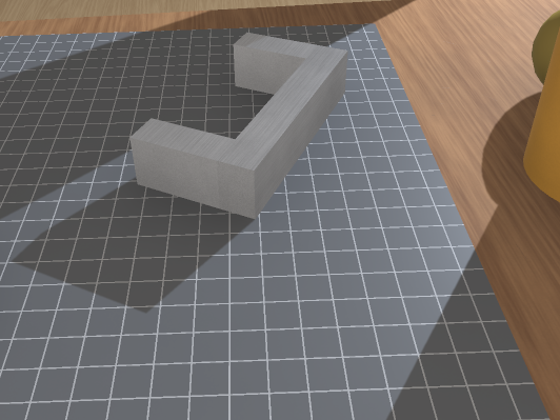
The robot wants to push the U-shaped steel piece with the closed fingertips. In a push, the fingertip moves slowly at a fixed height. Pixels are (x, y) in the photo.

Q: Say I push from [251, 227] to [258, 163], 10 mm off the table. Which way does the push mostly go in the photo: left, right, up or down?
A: up

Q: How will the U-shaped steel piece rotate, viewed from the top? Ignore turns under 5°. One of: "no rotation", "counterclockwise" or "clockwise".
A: no rotation
